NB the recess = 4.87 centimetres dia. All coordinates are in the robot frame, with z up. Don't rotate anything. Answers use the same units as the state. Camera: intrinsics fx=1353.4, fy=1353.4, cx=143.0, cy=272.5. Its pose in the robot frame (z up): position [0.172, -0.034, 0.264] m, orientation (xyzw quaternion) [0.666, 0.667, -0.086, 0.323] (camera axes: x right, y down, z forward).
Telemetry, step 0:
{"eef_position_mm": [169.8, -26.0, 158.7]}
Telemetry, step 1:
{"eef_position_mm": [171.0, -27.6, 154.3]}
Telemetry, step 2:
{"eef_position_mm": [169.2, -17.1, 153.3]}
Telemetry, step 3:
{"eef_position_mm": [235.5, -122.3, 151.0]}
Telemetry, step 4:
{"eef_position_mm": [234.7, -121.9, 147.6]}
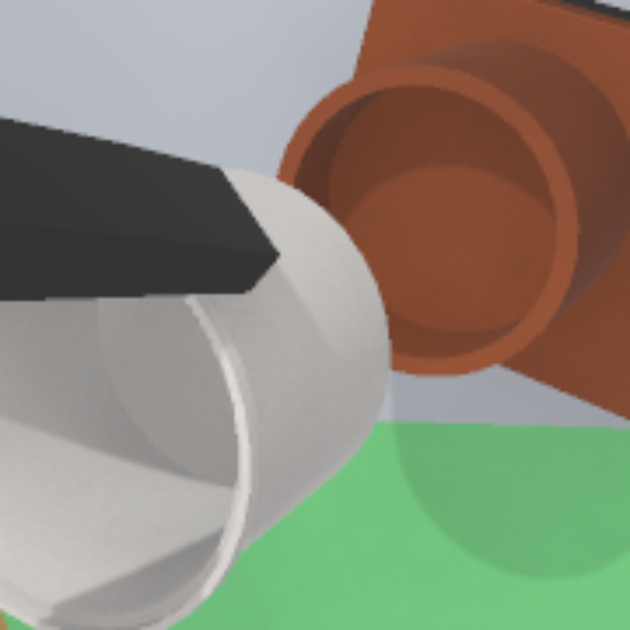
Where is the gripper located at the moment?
[234.7, -121.9, 147.6]
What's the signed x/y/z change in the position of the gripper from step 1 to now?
[63.7, -94.3, -6.7]
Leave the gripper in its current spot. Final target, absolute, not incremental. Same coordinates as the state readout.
[234.7, -121.9, 147.6]
